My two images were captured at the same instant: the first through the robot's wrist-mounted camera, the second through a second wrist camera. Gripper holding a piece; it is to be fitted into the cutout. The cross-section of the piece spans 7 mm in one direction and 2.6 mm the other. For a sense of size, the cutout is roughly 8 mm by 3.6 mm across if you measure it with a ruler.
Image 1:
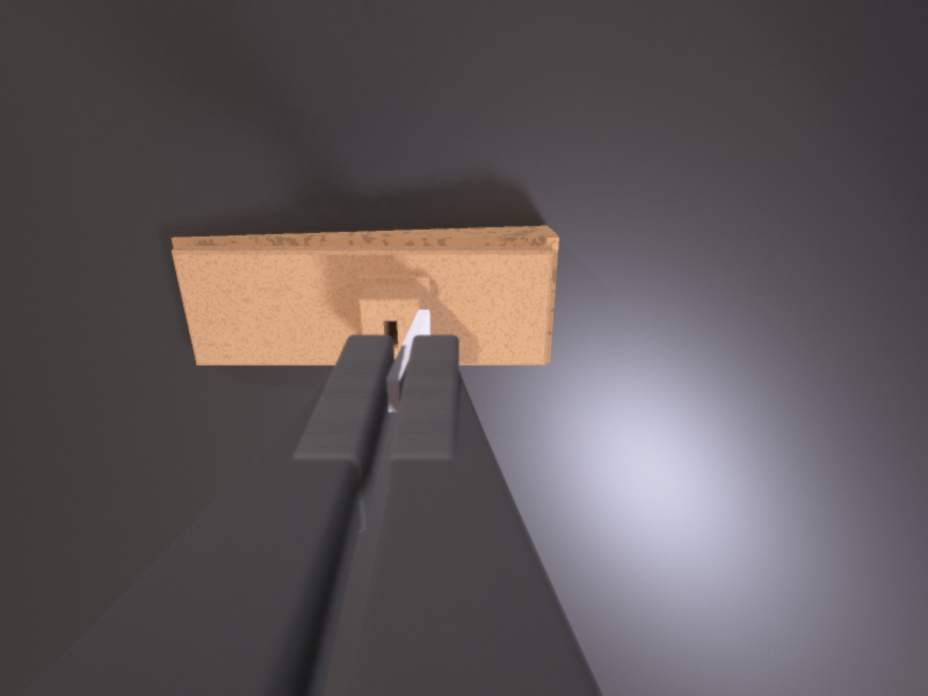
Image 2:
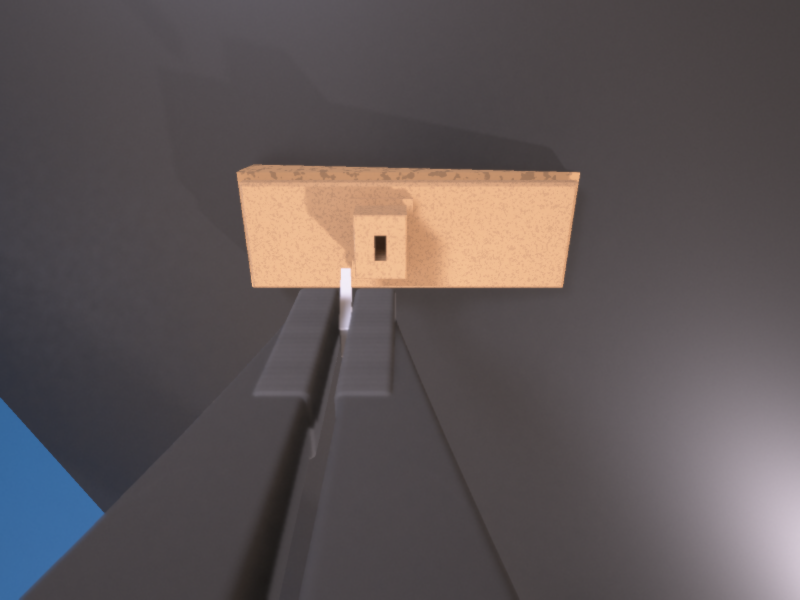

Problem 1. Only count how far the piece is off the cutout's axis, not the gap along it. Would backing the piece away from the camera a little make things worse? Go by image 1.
No
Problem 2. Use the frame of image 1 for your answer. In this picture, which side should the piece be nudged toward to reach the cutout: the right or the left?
It should be nudged toward the left.
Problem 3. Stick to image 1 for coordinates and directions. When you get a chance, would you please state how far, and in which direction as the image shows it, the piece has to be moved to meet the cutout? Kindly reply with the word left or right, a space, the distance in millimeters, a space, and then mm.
left 8 mm
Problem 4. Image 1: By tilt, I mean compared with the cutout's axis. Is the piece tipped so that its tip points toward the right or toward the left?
Its tip points toward the right.
